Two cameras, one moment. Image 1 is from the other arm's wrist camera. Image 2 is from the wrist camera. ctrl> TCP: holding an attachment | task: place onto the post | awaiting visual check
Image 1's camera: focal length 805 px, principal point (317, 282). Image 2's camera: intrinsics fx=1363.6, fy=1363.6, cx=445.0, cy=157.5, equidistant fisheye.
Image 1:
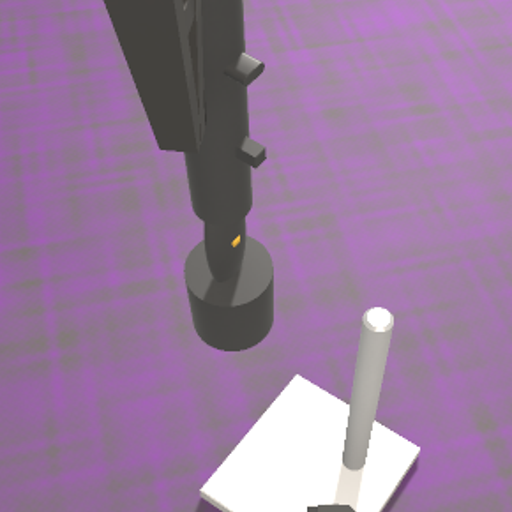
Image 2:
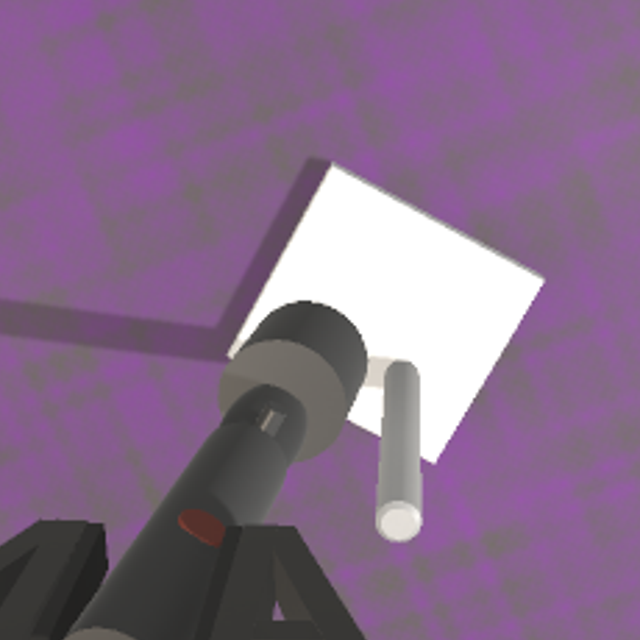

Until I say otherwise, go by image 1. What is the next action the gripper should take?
Tilt the attachment's tail end 7 degrees away from the camera, pivoting on its leading end. Move the attachment 0.0289 m right and 0.0100 m away from the camera. Then guide it straight on.
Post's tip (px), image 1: (378, 317)
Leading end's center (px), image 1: (233, 316)
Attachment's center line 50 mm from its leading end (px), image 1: (215, 134)
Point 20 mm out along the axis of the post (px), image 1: (390, 253)
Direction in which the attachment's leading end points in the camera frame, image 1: [-0.04, 0.54, 0.84]
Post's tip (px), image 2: (398, 524)
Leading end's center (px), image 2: (309, 357)
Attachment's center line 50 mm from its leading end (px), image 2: (205, 525)
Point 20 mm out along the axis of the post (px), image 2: (396, 590)
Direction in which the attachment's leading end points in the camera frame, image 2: [0.10, -0.18, 0.98]
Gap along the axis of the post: 0.0102 m
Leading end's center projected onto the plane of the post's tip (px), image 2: (314, 333)
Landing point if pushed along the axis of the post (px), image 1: (235, 347)
